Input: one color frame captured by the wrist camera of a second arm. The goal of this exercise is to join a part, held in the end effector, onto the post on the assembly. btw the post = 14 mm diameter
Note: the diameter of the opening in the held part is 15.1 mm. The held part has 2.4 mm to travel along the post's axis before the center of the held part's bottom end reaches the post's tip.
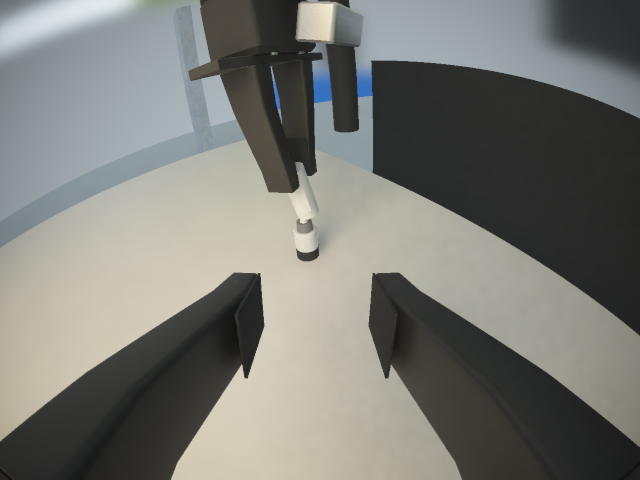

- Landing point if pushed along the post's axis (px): (308, 214)
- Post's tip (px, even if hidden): (303, 215)
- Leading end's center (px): (308, 212)
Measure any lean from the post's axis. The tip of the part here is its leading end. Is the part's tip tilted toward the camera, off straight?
No.
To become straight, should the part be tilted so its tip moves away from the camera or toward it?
It should be tilted so its tip moves toward the camera.
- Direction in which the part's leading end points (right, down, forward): [0.27, 0.66, 0.70]
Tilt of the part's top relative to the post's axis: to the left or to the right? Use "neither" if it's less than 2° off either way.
Left
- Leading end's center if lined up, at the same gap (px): (303, 213)
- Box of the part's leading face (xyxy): [297, 204, 318, 219]
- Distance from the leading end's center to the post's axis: 4.2 mm
